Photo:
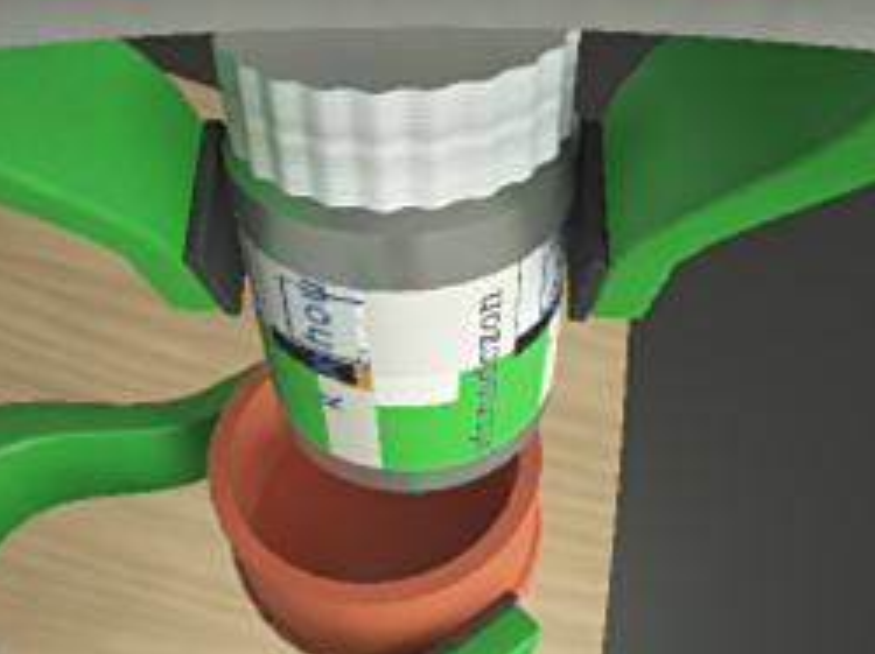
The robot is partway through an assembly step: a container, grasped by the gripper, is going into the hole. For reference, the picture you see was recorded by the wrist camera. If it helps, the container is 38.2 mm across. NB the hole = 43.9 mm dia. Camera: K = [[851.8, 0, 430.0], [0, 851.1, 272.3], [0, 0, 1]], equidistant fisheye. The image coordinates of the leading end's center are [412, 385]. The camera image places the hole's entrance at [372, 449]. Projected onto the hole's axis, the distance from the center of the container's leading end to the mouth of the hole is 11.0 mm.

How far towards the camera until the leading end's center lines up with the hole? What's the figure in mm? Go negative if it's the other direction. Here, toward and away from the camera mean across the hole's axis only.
2.6
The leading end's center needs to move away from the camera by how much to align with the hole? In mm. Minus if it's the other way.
-2.6
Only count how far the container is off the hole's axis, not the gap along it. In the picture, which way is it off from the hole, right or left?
right
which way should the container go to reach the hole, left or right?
left
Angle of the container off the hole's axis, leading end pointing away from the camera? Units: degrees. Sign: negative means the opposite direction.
-3
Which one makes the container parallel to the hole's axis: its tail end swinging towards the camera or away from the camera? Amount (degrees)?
towards, 3°
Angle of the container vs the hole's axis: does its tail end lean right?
yes
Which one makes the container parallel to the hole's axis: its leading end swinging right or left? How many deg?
right, 2°
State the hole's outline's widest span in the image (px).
293 px
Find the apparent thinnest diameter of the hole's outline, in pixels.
243 px
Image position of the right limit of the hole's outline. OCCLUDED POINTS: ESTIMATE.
[517, 429]
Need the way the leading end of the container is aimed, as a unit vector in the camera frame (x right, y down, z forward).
[0.02, 0.74, 0.67]
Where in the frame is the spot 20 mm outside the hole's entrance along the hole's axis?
[358, 366]
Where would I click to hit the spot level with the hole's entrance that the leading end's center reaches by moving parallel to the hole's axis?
[416, 429]
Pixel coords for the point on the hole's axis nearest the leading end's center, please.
[364, 406]
